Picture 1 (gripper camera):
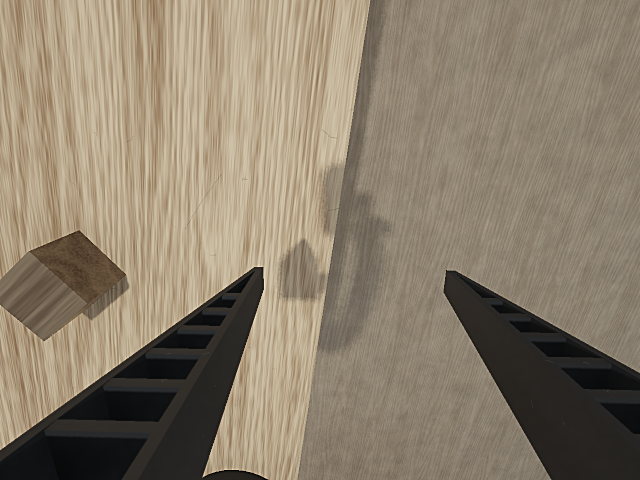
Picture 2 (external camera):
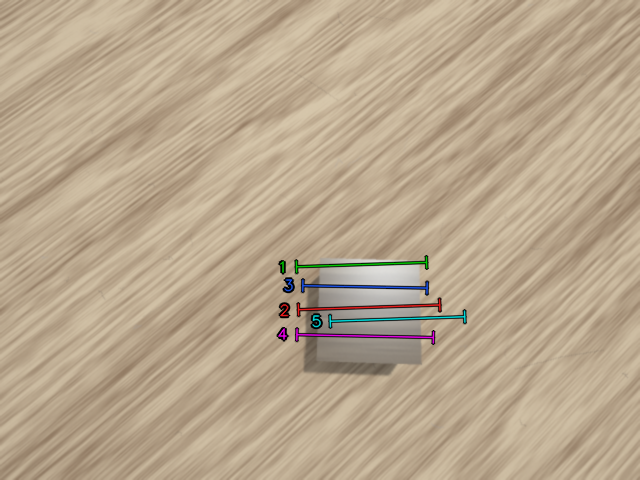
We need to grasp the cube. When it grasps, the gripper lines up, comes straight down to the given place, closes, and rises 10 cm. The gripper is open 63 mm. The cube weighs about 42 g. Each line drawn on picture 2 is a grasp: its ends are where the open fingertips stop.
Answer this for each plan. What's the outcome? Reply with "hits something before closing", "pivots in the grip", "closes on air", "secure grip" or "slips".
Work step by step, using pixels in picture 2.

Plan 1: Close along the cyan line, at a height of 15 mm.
Open fingertips: [330, 321] and [464, 316]
Way in: a finger hits the cube at [324, 329].
Answer: hits something before closing
